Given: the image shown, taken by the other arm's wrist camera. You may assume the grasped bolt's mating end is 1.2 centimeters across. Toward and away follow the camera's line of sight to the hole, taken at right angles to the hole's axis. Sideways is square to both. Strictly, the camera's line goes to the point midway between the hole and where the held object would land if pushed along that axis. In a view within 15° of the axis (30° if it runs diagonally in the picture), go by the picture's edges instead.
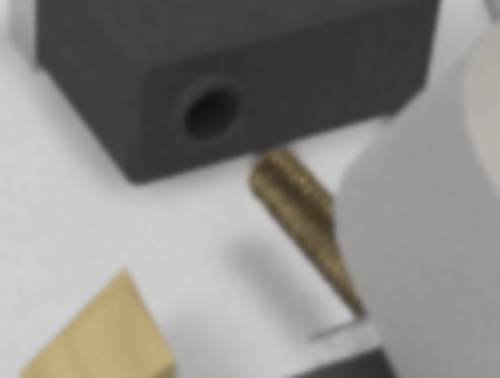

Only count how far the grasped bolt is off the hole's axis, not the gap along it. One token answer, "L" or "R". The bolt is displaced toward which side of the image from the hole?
R
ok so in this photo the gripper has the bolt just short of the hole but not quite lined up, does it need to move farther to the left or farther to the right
farther to the left
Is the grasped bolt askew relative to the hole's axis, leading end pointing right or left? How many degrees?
right, 1°
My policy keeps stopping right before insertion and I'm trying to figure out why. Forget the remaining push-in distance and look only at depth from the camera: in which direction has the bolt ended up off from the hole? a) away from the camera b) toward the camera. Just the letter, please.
b
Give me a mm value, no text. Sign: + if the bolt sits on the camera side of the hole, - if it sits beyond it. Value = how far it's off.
2
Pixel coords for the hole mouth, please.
[215, 117]
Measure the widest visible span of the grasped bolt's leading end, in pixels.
58 px
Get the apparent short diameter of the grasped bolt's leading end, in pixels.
37 px
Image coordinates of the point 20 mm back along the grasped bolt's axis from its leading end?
[330, 239]
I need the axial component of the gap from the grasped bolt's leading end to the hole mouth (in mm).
22 mm
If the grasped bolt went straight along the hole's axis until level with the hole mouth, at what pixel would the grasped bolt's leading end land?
[215, 108]
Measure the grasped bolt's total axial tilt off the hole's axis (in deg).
1°
